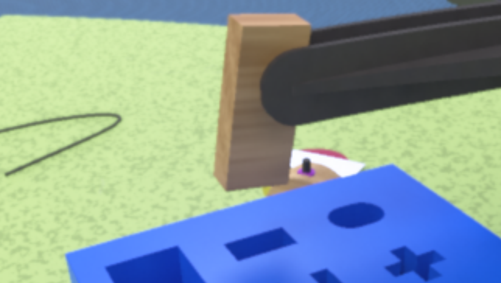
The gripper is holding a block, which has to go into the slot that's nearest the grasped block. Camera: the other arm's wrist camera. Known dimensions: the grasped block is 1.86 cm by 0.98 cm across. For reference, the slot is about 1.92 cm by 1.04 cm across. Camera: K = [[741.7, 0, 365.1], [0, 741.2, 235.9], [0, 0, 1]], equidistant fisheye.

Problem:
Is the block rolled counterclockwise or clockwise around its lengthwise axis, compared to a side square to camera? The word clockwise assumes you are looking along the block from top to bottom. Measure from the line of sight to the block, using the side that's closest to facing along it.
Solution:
Counterclockwise

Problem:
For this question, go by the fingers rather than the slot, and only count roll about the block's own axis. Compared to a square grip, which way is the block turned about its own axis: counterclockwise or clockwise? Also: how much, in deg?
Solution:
Counterclockwise, 4°

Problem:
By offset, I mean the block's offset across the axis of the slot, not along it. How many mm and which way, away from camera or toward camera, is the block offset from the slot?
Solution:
1.8 mm away from the camera.

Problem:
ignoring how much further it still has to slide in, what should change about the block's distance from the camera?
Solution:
make it closer

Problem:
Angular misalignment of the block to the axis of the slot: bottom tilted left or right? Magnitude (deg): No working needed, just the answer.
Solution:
Left, 8°

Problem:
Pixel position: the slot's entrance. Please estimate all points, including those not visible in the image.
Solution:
(260, 243)

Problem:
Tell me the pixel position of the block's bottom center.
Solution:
(250, 179)

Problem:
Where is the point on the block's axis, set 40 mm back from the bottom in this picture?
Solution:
(267, 42)

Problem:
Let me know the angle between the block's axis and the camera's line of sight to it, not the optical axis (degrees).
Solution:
62°

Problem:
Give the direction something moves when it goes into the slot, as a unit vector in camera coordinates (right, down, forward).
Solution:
[-0.03, 0.85, 0.53]

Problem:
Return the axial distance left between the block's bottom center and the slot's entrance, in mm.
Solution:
19.9 mm

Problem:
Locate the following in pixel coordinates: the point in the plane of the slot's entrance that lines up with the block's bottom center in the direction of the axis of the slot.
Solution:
(254, 240)
